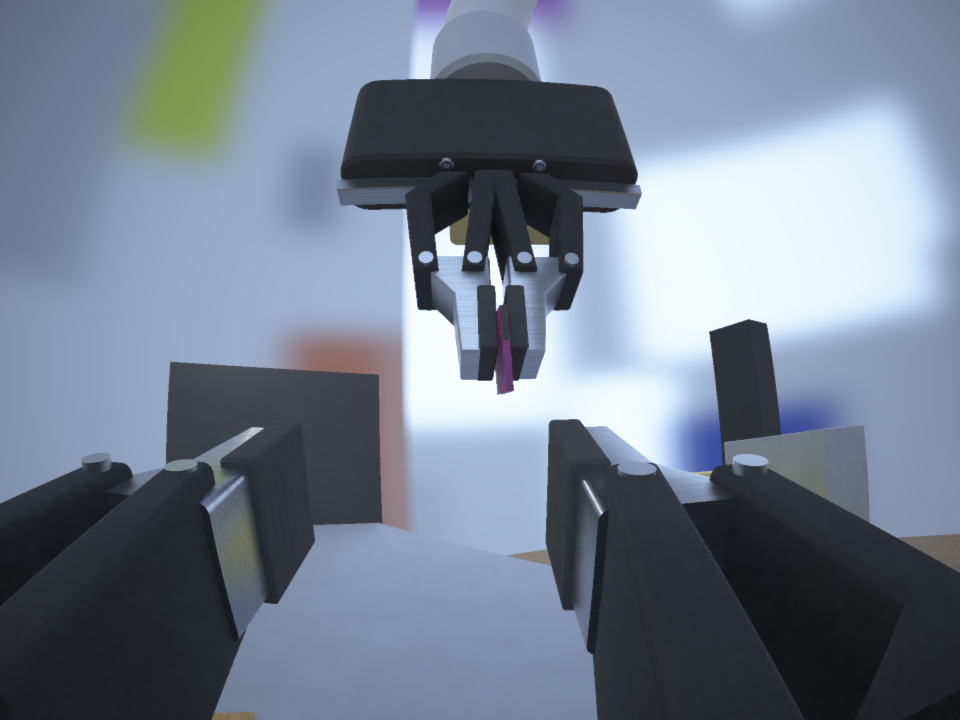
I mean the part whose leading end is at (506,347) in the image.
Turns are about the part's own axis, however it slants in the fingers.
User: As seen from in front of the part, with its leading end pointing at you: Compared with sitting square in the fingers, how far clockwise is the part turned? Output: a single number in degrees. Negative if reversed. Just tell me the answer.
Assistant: -4.0

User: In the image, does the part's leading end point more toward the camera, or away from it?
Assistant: Toward

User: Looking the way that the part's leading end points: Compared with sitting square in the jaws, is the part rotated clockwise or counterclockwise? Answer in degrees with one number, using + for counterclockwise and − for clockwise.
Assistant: -4.0

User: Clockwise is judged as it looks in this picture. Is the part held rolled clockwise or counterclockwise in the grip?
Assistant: Counterclockwise
